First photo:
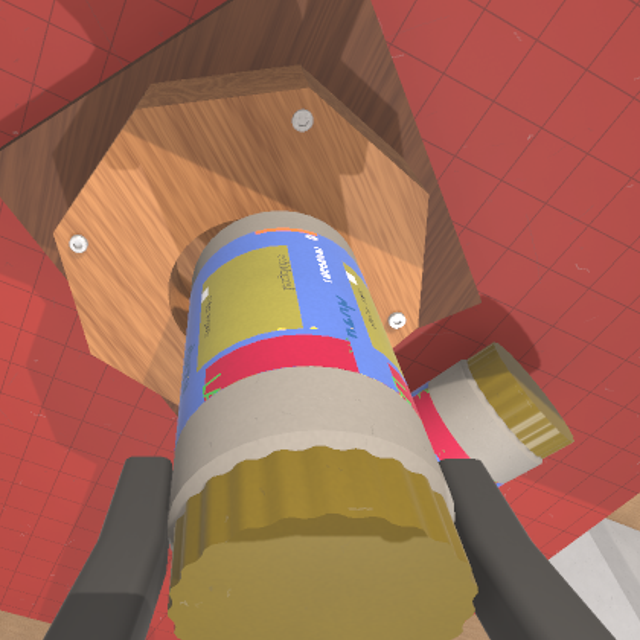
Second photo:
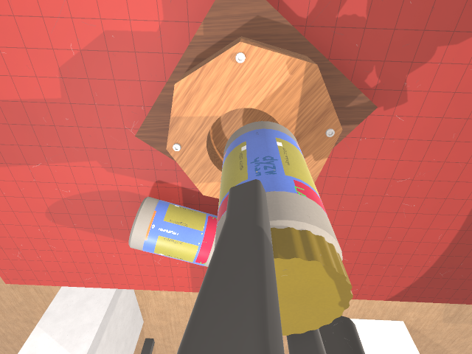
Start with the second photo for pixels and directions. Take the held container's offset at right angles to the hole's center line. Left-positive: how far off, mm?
-10 mm

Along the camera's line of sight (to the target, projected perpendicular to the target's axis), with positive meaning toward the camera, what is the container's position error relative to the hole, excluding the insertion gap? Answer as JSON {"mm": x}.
{"mm": -3}
